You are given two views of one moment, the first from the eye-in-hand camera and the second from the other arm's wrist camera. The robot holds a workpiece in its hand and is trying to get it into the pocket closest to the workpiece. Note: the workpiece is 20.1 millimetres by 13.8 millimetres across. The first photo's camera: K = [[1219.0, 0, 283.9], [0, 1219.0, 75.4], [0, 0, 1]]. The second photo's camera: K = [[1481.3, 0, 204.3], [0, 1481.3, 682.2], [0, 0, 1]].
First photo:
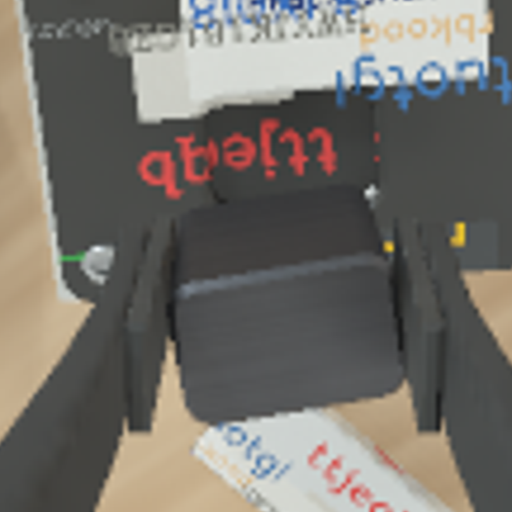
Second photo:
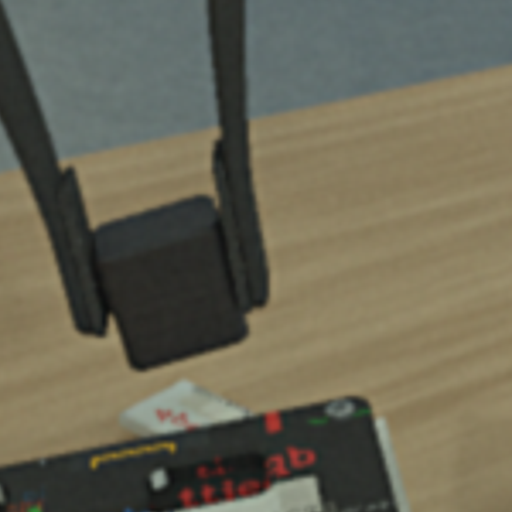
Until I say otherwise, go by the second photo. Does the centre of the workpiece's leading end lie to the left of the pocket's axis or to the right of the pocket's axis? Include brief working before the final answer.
Leading end at [187, 340], pocket at [206, 478]
Gap along the axis ≈ 24.7 mm
Pushed straight in, it lands at [216, 467]
Its miss has a component of 12.0 px right
Scale that way ≈ 5.84 px/mm
Offset = 12.0 / 5.84 = 2.1 mm
So: right

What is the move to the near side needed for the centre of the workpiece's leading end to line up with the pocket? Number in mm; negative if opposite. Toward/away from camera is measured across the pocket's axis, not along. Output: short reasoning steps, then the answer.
The second photo: leading end at [187, 340], pocket at [206, 478]
The first photo: leading end at [278, 256], pocket at [292, 154]
Let g be the gap along the axis, d the offset away from the second photo's camera, and s the offset to the right in the second photo
s ≈ 2.0 mm
In the second photo it looks 22.3 mm out along the axis: 0.84 g + 0.54 d = 22.3
In the first photo it looks 10.4 mm out along the axis: 0.3 g + 0.94 d + 0.13 s = 10.4
Solving: g = 24.7 mm, d = 2.9 mm
So: 2.9

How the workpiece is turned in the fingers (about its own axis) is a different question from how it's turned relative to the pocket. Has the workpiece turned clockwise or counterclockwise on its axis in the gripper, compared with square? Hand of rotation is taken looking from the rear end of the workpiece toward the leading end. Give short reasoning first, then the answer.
Across its leading end, its midline runs from [131, 356] to [243, 323]
Square in the fingers, that would run from [131, 351] to [243, 328]
So it's rolled about 9° counterclockwise
So: counterclockwise

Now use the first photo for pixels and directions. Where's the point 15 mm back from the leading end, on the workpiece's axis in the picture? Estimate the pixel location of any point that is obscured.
[286, 319]

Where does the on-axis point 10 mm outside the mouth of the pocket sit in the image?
[293, 180]

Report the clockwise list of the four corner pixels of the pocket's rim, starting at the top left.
[201, 104], [373, 89], [381, 203], [213, 217]

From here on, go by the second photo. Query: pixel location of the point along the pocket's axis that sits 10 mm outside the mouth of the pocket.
[195, 428]

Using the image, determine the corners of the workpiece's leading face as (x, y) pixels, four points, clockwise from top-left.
[128, 338], [237, 306], [248, 341], [135, 374]

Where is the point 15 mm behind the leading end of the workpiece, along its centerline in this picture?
[162, 255]

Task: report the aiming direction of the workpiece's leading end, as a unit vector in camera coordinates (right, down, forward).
[0.25, 0.73, 0.64]

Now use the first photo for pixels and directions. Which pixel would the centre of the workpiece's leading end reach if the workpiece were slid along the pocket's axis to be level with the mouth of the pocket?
[279, 178]

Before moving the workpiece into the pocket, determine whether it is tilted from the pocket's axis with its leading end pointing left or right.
left

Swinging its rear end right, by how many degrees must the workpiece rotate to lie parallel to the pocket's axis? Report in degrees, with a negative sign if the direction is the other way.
-3
